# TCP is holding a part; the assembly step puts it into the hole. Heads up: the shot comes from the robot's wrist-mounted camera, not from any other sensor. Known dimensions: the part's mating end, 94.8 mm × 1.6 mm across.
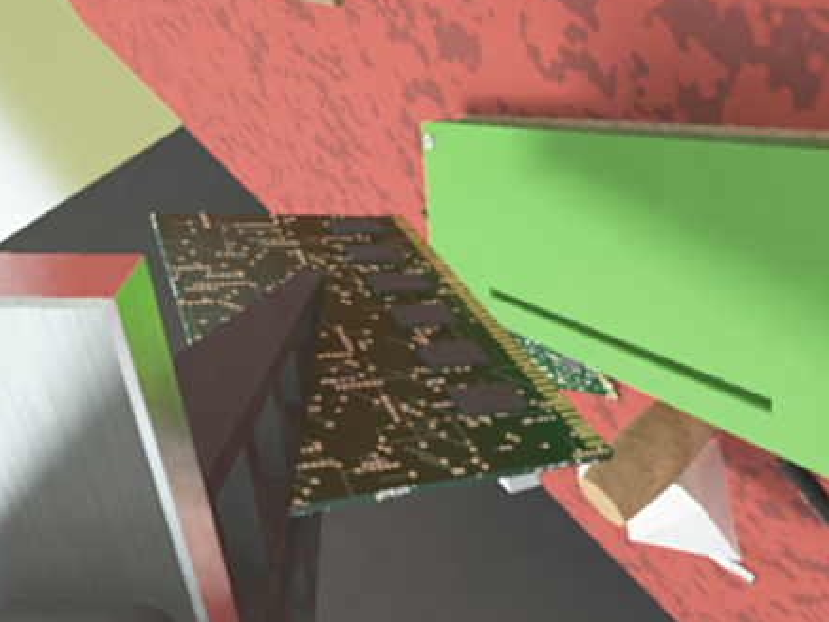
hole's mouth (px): [599, 336]
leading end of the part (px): [485, 311]
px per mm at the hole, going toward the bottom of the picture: 4.4
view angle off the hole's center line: 53.5°
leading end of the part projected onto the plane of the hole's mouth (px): [590, 288]

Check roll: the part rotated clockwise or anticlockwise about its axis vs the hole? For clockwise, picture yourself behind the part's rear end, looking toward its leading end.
clockwise

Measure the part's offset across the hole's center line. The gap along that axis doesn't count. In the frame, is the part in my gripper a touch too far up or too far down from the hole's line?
up

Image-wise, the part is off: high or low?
High

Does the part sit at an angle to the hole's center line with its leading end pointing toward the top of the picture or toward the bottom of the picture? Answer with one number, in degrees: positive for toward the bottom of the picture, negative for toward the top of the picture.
7.9

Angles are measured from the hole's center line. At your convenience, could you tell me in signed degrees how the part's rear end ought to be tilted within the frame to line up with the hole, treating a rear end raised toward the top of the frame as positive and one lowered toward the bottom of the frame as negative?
-7.9°
